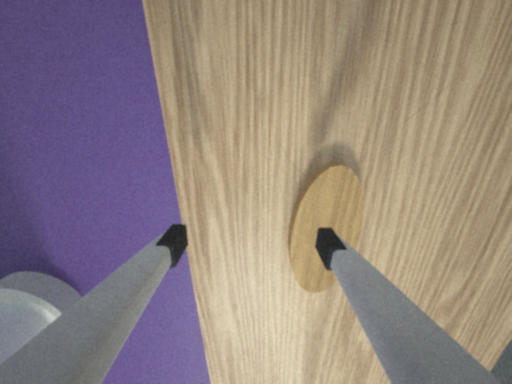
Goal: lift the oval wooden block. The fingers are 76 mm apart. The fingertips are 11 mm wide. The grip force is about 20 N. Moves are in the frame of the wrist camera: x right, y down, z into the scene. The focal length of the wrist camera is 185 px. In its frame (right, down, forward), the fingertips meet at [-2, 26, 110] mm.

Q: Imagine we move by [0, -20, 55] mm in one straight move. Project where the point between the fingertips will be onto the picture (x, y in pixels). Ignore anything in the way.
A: [253, 199]

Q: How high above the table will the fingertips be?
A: -10 mm

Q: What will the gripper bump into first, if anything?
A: The oval wooden block

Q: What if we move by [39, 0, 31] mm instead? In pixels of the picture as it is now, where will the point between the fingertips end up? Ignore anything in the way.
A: [303, 226]

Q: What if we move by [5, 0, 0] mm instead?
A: [261, 236]

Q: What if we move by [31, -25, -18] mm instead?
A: [314, 193]

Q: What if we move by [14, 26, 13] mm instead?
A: [274, 270]

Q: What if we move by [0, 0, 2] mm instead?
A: [252, 235]

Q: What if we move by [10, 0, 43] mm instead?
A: [265, 223]

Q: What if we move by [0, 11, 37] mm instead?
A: [253, 239]
